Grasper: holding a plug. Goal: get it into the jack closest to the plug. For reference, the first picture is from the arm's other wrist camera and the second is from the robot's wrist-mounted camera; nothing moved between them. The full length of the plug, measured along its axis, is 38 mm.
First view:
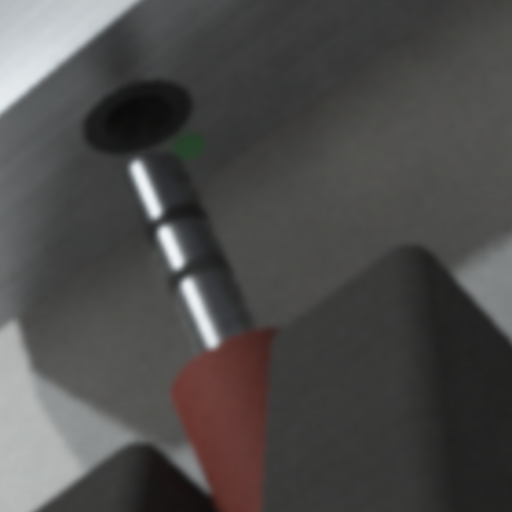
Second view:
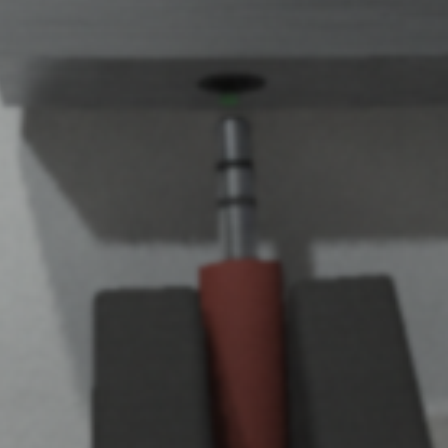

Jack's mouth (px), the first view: (137, 117)
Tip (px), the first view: (151, 165)
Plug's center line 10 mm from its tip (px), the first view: (213, 308)
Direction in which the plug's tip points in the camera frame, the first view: [-0.39, -0.81, 0.44]
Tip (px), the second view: (232, 119)
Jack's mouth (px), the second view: (231, 83)
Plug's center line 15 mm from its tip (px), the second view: (240, 276)
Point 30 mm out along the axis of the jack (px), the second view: (230, 399)
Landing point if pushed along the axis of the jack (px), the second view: (232, 81)
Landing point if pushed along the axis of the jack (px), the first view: (132, 115)

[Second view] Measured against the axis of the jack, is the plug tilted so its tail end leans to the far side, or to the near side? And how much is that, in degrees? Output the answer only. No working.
Far side, 1°

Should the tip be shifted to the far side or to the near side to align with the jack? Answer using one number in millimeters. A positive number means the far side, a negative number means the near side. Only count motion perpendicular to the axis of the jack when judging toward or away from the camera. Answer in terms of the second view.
0.5

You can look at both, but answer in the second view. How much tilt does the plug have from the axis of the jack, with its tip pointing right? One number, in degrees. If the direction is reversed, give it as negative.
-3

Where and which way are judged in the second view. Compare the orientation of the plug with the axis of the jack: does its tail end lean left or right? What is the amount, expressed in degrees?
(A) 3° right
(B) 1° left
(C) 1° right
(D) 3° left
A

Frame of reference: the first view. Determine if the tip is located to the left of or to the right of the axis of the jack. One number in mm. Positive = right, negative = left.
-0.2

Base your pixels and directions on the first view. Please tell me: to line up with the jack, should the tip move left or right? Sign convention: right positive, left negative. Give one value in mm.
0.2
